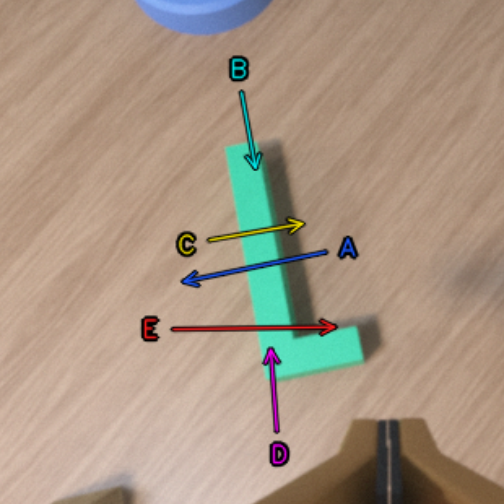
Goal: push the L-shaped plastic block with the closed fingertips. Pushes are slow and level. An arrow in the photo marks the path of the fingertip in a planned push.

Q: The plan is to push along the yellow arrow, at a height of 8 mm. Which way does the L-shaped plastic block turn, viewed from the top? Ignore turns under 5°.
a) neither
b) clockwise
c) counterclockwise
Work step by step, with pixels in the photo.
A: The push goes from (209, 240) to (302, 223).
In the photo, it goes mostly right.
The center of mass is at (278, 280).
The push's line passes above the center of mass.
Pushing right, above the center of mass, turns it clockwise.
Answer: b
